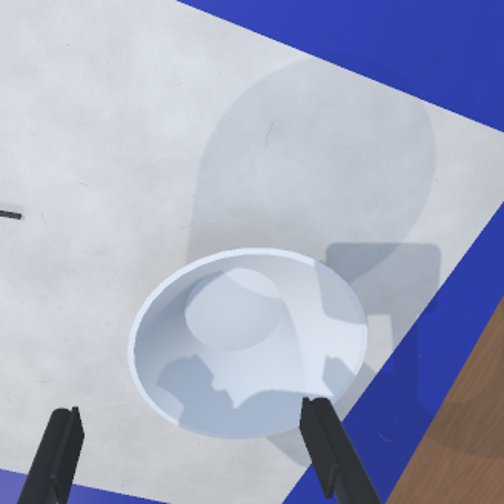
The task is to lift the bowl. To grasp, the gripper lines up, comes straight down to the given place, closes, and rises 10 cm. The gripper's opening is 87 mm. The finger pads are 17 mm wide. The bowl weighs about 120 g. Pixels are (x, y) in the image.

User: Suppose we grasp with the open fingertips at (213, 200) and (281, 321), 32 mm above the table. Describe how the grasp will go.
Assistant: It swings in the fingers, since they grip too far from its center of mass.
